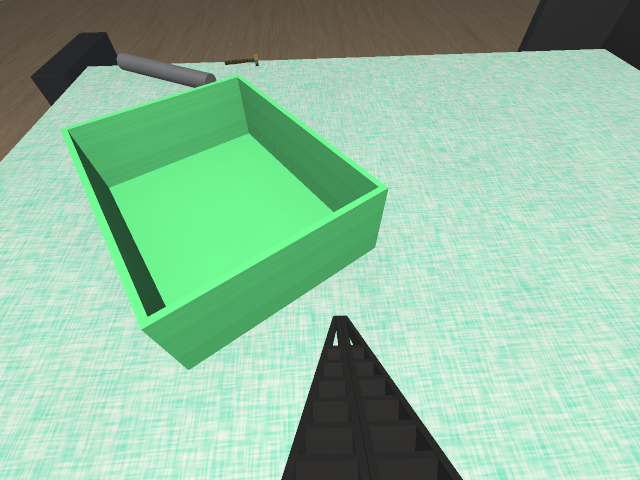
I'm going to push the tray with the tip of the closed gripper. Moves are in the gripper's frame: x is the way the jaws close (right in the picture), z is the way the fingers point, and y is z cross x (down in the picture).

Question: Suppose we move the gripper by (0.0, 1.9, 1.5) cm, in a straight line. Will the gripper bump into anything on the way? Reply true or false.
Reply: false

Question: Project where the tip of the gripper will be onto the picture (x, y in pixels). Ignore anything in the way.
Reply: (337, 340)

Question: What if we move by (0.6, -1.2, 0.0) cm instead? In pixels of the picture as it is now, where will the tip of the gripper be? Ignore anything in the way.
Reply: (352, 295)

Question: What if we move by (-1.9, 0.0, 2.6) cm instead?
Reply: (300, 299)

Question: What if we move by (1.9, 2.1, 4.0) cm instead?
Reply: (366, 321)

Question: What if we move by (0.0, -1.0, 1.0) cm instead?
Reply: (338, 292)
